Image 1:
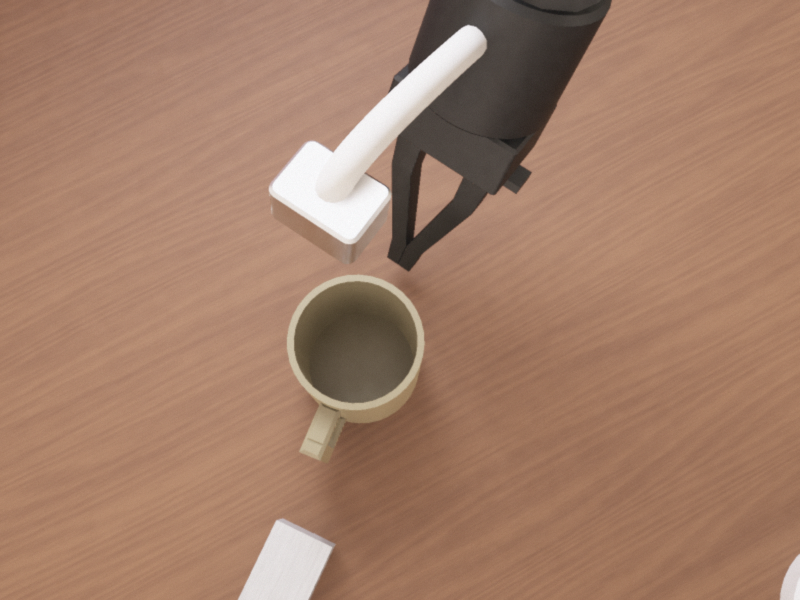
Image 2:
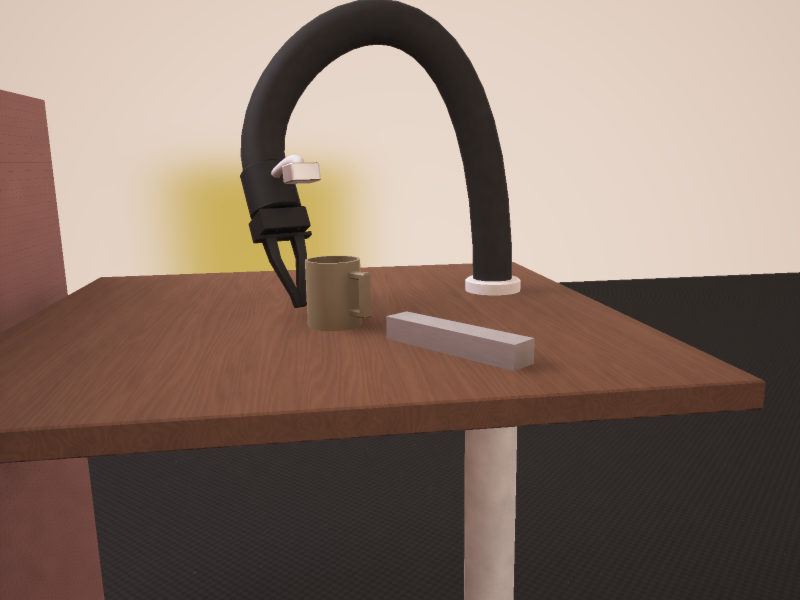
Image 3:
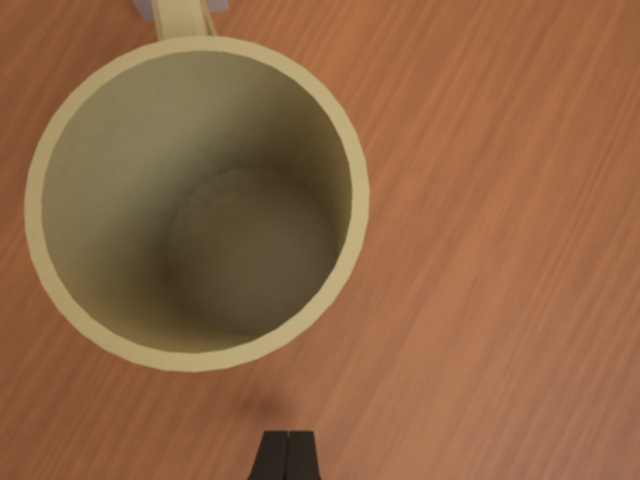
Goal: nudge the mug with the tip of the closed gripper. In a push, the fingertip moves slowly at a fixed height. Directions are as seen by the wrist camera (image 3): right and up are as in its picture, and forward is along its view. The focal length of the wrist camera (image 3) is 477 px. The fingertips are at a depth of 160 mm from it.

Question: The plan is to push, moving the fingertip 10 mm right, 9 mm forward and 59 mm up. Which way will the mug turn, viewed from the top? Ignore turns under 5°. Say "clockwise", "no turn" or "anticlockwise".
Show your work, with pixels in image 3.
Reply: The push goes from (289, 443) to (320, 265).
In image 3, it goes mostly up.
The center of mass is at (234, 214). Projected to the push's height, it's at (245, 227).
The push's line passes right of the center of mass.
Pushing up, right of the center of mass, turns it counterclockwise.
Answer: anticlockwise
